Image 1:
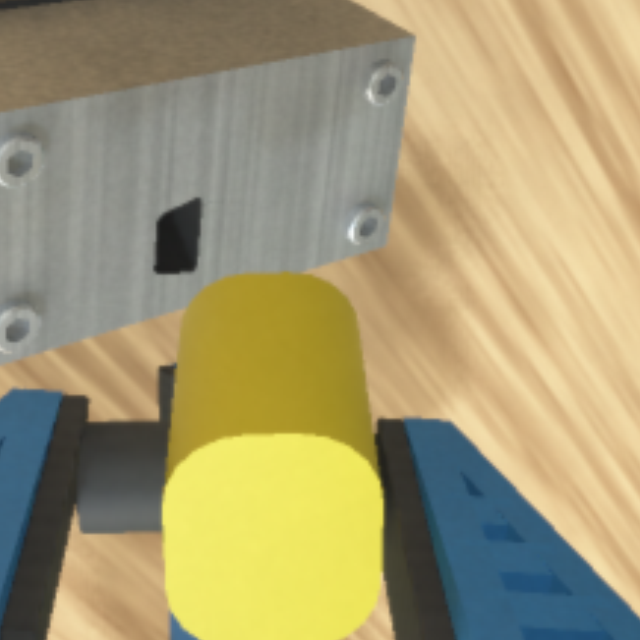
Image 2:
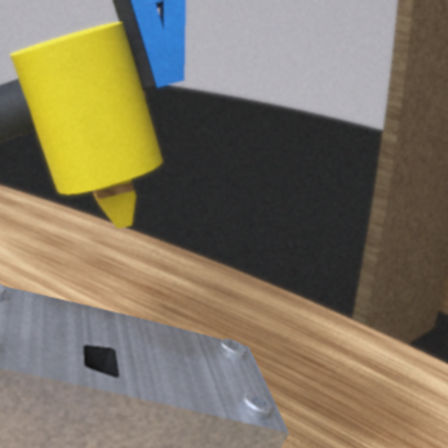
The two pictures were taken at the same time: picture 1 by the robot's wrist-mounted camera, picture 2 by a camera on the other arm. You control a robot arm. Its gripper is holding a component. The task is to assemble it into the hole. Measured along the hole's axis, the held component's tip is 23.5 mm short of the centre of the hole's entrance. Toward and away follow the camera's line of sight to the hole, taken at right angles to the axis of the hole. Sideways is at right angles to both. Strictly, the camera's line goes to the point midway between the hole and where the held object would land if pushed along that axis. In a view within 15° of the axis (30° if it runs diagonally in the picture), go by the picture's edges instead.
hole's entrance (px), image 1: (177, 239)
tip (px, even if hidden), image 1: (268, 310)
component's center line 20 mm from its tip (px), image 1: (271, 438)
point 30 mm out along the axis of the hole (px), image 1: (321, 379)
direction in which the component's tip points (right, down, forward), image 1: [-0.04, -0.33, 0.94]
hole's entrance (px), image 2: (100, 359)
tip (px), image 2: (122, 223)
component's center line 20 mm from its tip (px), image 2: (88, 112)
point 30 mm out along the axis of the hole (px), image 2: (154, 202)
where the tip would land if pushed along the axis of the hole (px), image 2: (84, 341)
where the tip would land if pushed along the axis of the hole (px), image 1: (160, 207)
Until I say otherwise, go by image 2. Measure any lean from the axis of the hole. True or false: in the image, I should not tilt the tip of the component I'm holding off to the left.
False
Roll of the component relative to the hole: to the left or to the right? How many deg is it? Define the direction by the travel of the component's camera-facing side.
5 degrees right
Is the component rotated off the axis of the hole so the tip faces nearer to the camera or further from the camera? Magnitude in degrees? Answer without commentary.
6 degrees further
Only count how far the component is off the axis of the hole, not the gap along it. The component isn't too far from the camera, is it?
Yes, it is.
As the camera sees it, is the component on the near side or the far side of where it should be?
the far side
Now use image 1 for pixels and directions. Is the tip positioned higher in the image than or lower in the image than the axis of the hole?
higher
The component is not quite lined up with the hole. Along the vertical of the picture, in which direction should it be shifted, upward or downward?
Downward
